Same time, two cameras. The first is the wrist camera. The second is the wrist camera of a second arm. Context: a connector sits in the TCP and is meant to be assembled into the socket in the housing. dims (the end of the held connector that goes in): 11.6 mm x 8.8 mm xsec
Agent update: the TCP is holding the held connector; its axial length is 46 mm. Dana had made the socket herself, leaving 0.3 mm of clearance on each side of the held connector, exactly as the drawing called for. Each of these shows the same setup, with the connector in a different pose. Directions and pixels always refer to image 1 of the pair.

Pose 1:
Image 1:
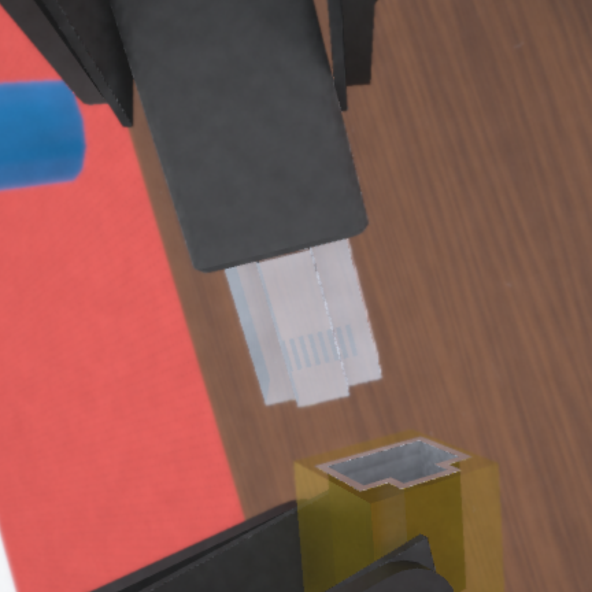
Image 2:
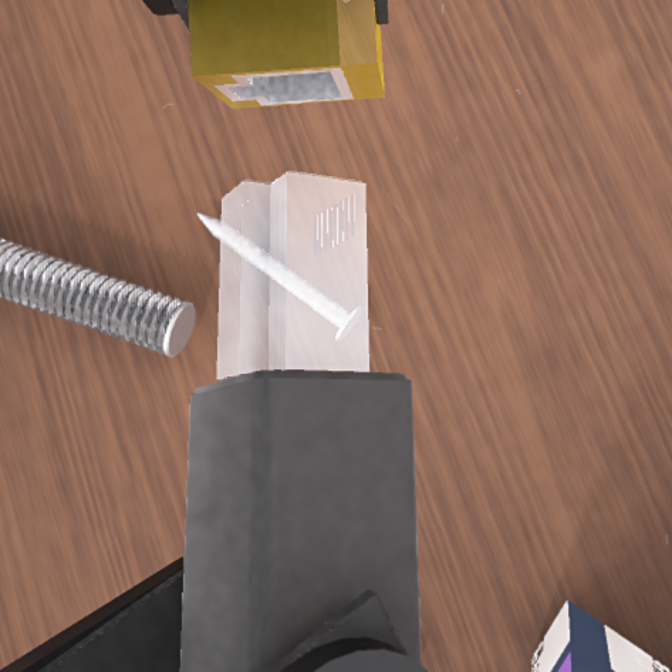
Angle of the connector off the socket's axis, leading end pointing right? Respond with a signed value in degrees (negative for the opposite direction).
10.2
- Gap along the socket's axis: 10 mm

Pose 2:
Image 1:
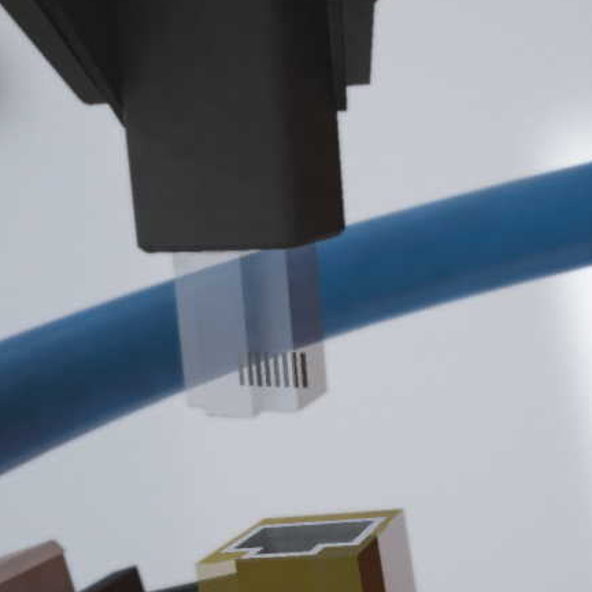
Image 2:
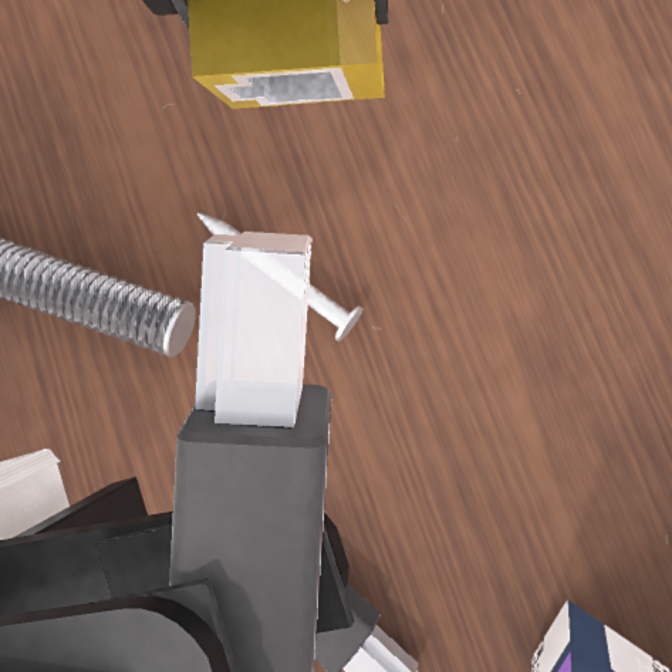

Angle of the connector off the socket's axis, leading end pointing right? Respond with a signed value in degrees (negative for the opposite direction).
-3.6
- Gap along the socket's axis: 14 mm

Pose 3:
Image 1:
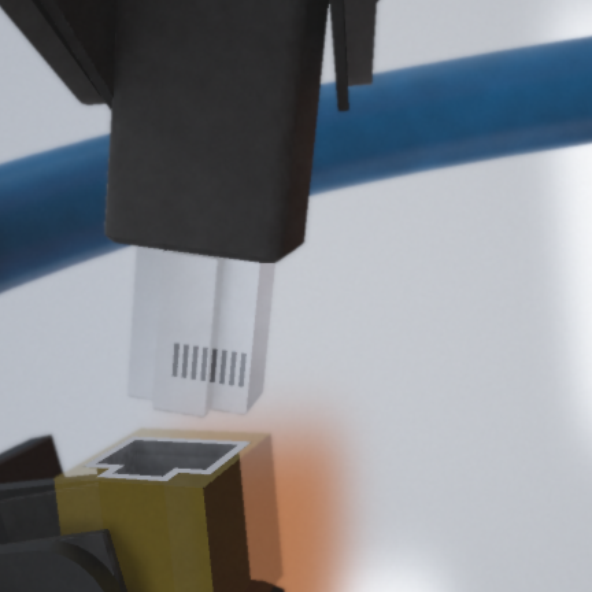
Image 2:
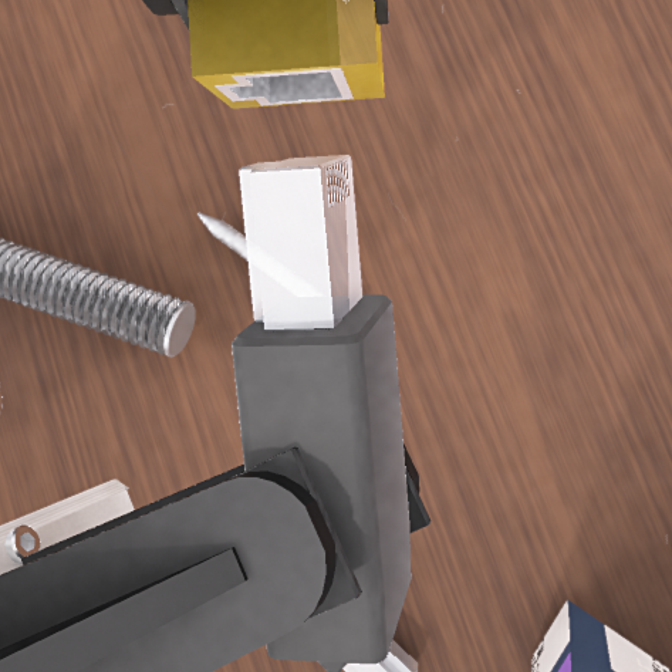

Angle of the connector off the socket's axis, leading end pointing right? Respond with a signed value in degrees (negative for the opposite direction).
-9.4
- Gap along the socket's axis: 6 mm

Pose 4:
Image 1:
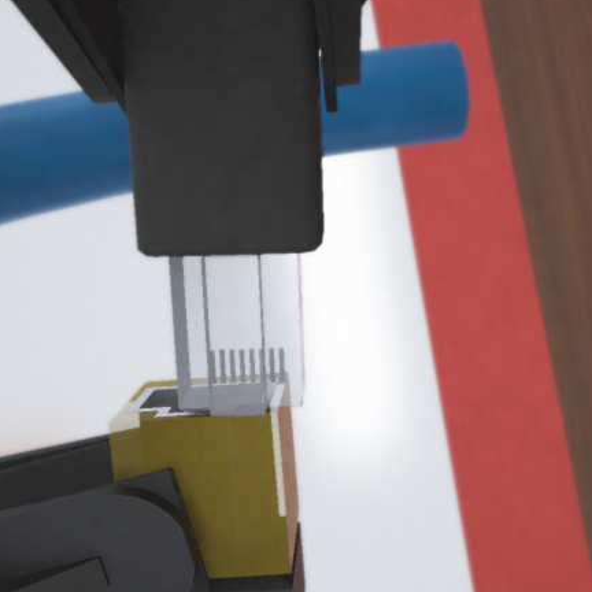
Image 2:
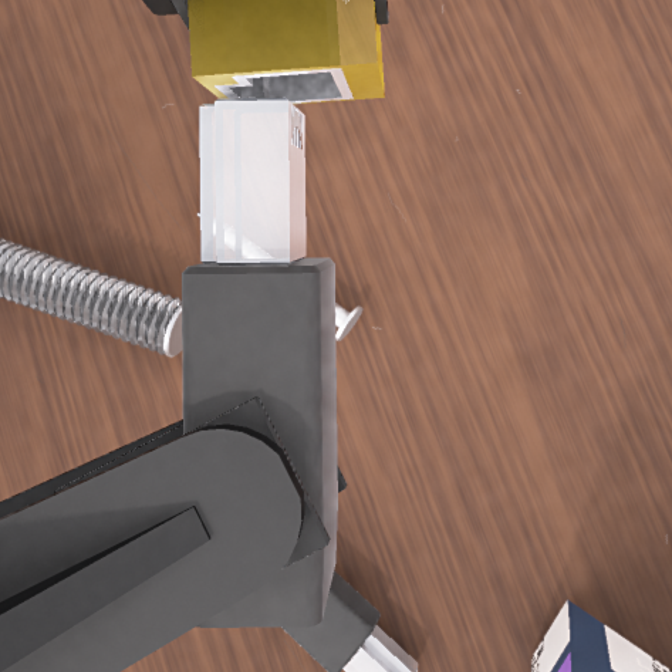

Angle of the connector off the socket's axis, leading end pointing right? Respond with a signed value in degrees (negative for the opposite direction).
-1.9
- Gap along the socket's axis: 1 mm

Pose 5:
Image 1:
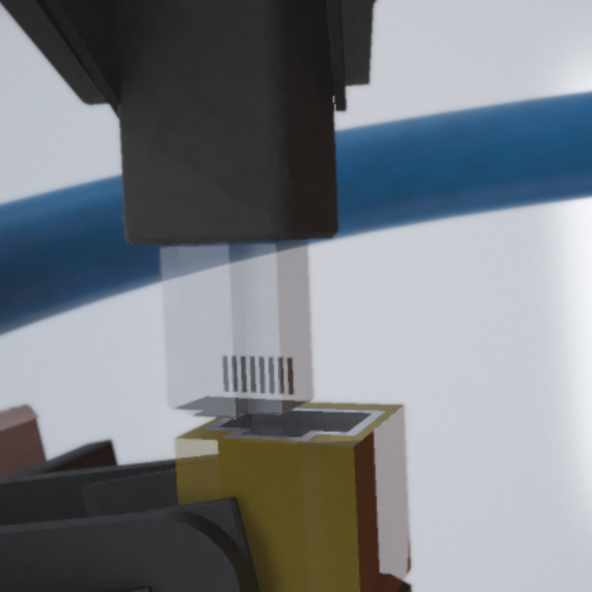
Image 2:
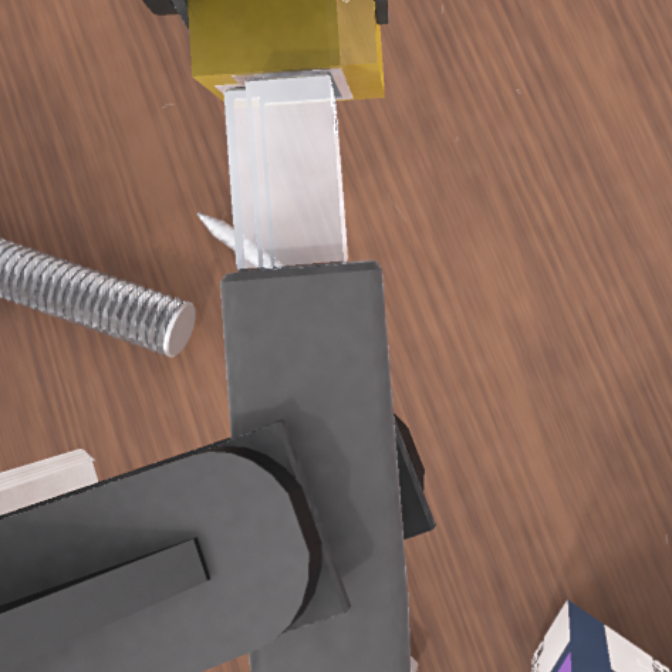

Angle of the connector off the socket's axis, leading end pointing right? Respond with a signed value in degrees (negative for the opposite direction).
-0.7
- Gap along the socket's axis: 1 mm
